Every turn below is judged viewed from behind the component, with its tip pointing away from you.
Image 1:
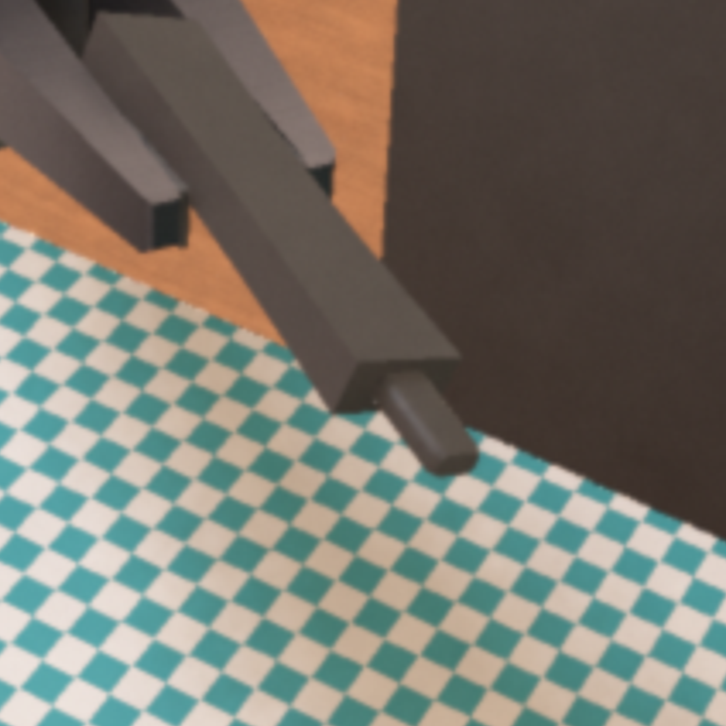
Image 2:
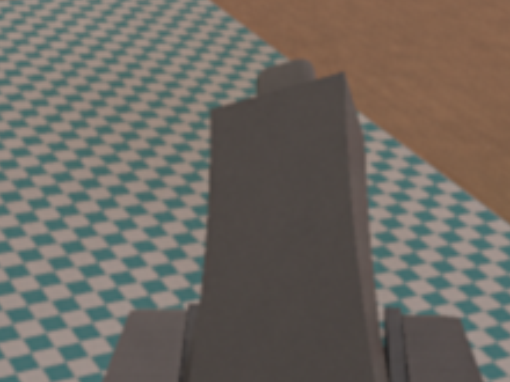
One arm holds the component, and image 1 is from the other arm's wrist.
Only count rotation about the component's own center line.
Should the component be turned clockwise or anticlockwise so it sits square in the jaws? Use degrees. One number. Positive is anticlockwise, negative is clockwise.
-17
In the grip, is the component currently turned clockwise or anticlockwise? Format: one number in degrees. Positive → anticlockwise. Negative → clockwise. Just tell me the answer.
+17
